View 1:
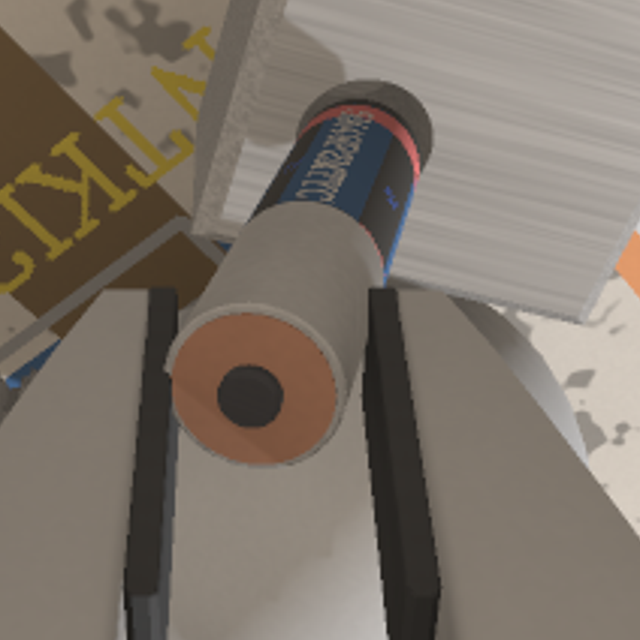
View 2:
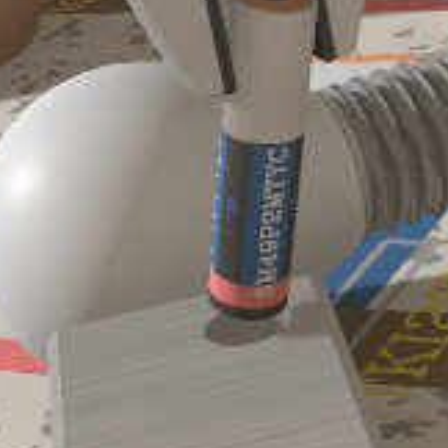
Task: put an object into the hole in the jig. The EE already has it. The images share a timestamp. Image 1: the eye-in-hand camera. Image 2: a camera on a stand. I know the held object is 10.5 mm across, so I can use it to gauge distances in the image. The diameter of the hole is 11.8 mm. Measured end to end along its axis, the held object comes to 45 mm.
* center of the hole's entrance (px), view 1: [364, 142]
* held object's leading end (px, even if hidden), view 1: [358, 159]
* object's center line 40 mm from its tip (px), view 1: [266, 361]
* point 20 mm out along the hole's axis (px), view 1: [382, 271]
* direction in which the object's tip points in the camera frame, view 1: [0.21, -0.45, 0.87]
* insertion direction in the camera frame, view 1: [0.00, -0.63, 0.78]
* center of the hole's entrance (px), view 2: [247, 323]
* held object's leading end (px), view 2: [247, 301]
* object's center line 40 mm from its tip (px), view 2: [272, 25]
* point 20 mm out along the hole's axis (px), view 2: [217, 188]
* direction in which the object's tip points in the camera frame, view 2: [-0.14, 0.89, 0.44]
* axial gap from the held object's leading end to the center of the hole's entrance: 3 mm
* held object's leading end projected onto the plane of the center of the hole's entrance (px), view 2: [252, 322]
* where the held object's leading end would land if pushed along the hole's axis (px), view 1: [356, 141]
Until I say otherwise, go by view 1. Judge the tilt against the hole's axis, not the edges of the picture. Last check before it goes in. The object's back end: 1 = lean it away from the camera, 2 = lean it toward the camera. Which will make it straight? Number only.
1
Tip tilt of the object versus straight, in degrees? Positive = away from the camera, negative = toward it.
+13°
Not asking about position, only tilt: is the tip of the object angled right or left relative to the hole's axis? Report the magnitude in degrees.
right, 10 deg
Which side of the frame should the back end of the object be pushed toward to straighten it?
Right
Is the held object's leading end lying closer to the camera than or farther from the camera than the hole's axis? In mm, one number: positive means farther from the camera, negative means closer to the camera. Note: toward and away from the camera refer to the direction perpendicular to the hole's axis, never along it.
0
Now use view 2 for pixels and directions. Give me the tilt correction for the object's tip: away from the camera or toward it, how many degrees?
Toward the camera, 7°
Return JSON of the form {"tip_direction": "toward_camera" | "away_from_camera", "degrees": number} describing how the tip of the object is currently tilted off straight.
{"tip_direction": "away_from_camera", "degrees": 7}
